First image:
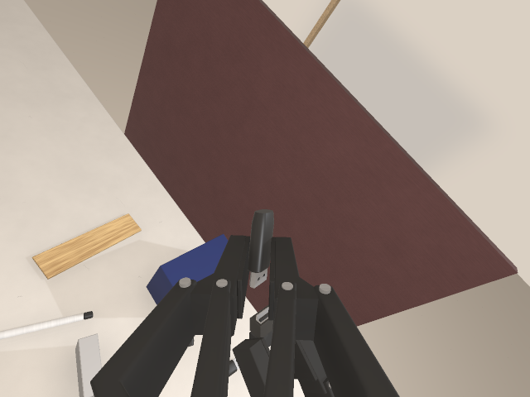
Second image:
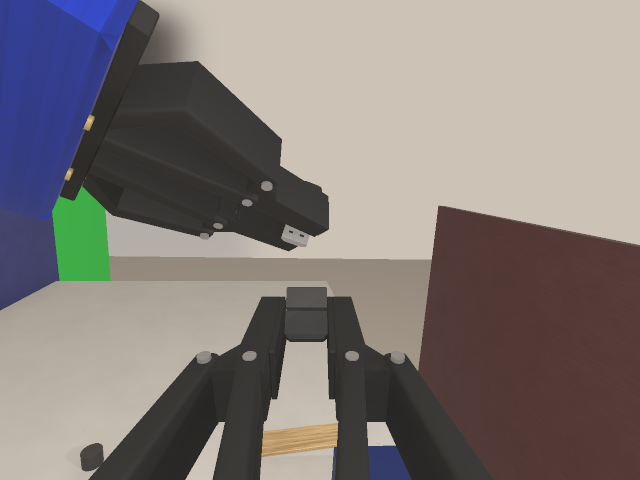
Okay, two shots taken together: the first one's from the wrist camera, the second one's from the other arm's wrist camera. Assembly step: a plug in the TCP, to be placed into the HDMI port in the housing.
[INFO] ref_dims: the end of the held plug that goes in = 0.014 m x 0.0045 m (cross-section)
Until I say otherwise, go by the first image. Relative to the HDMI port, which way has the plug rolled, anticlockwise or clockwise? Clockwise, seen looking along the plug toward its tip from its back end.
Anticlockwise
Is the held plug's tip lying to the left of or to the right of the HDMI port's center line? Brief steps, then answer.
Tip at (257, 283), HDMI port at (266, 313)
Gap along the axis ≈ 27.1 mm
Pushed straight in, it lands at (256, 320)
Its miss has a component of 9.4 px to the left
Scale that way ≈ 1.64 px/mm
Offset = 9.4 / 1.64 = 5.7 mm
So: Left
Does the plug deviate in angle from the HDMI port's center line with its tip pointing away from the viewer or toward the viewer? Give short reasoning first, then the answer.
If it were straight, the plug would be seen about 52° from end-on
It's seen about 65° from end-on
Its back end leans 65 - 52 = 13° away from the viewer, so its tip points toward the viewer
So: Toward
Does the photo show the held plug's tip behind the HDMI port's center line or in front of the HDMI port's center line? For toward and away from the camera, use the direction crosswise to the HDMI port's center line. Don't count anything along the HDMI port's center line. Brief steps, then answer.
The first image: tip at (257, 283), HDMI port at (266, 313)
The second image: tip at (293, 242), HDMI port at (307, 290)
Let g be the gap along the axis, d the offset away from the first image's camera, and s the offset to the right in the first image
s ≈ -5.7 mm
In the first image it looks 15.9 mm out along the axis: 0.72 g + 0.69 d + 0.01 s = 15.9
In the second image it looks 25.2 mm out along the axis: 0.94 g - 0.23 d + 0.26 s = 25.2
Solving: g = 27.1 mm, d = -5.2 mm
So: In front
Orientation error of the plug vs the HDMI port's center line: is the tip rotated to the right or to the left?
Left
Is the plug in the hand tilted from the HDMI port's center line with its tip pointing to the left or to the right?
Left
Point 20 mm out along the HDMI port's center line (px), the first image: (267, 287)
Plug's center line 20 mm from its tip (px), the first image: (260, 249)
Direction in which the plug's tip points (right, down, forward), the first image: [-0.10, 0.99, 0.13]
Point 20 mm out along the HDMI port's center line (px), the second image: (307, 254)
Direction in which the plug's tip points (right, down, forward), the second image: [-0.21, 0.80, -0.56]
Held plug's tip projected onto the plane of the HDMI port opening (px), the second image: (291, 290)
